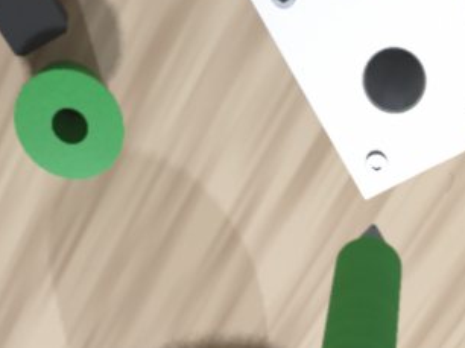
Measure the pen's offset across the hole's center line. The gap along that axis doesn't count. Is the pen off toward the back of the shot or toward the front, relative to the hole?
Toward the back
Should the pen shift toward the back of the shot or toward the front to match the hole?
Toward the front
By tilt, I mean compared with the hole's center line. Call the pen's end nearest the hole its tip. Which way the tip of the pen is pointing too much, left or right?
It points too much to the right.
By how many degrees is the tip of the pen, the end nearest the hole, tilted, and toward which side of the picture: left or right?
2.1° to the right
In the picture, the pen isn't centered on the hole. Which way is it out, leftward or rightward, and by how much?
Leftward, 2.8 mm
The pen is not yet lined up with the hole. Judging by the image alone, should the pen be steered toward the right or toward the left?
Toward the right
